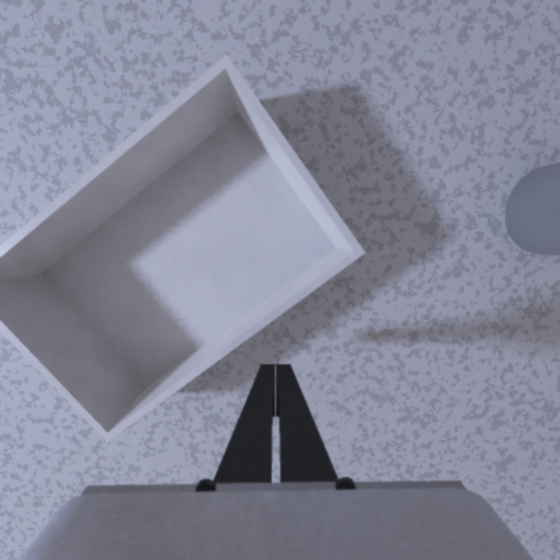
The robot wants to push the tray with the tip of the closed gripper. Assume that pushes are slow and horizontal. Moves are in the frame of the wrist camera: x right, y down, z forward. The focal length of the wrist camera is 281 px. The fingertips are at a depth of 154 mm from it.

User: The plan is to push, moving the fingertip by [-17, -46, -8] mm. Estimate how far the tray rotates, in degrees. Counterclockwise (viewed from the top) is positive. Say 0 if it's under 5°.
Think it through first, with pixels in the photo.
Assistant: The push goes from [275, 370] to [243, 286].
In the photo, it goes mostly up.
The center of mass is at [181, 262]. Projected to the push's height, it's at [165, 266].
The push's line passes right of the center of mass.
Pushing up, right of the center of mass, turns it counterclockwise.
Answer: 13

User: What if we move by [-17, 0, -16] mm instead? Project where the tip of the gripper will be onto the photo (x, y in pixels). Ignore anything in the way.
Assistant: [241, 380]

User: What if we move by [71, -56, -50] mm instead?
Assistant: [465, 263]

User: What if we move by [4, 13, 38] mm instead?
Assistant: [281, 371]

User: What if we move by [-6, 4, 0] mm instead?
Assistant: [264, 377]

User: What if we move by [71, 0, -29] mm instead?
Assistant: [433, 391]

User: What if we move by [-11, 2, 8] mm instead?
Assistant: [257, 369]

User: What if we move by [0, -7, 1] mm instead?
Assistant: [275, 356]
